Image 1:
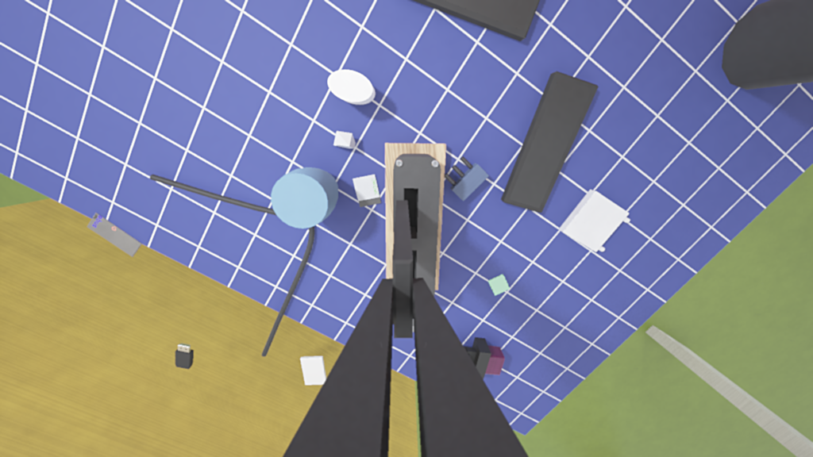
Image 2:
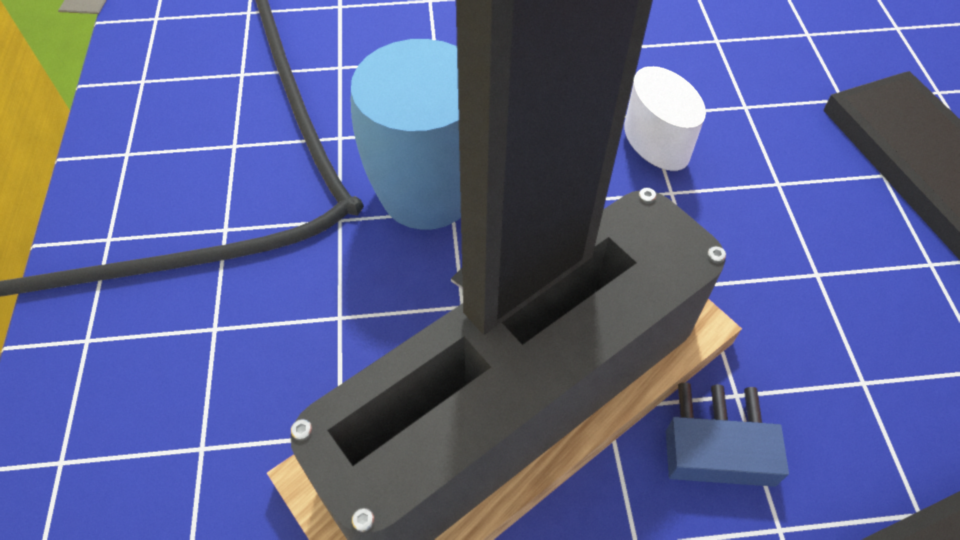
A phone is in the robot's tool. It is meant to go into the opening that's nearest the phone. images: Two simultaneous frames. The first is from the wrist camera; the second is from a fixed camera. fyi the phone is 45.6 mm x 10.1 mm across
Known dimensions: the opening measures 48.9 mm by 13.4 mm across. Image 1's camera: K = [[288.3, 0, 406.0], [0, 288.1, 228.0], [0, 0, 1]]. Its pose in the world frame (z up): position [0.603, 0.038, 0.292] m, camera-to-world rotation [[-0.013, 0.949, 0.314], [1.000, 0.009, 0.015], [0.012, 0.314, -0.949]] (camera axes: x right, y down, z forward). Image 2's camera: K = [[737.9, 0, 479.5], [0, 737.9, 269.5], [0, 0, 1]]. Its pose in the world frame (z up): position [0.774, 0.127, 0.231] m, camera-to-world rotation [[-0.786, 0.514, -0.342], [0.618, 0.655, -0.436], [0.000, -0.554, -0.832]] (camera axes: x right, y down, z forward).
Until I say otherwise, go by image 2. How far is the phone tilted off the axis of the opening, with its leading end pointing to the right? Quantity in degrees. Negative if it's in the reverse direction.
0

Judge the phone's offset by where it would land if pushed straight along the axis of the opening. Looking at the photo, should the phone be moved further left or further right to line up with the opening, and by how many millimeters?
Further right, 12 mm

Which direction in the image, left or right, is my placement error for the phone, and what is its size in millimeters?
Left, 12 mm
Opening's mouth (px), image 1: (410, 214)
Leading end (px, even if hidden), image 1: (402, 223)
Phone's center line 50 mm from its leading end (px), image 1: (402, 242)
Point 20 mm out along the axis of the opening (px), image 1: (411, 220)
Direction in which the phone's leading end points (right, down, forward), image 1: [-0.02, -0.31, 0.95]
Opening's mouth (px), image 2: (567, 288)
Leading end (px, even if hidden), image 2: (529, 286)
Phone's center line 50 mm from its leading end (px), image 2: (540, 185)
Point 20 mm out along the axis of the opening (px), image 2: (574, 252)
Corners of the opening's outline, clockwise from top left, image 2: (494, 315), (608, 236), (637, 262), (522, 345)
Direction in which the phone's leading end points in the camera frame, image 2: [-0.01, 0.55, 0.83]
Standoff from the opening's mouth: 0 mm
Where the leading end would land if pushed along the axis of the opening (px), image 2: (529, 287)
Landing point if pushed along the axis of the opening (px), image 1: (402, 223)
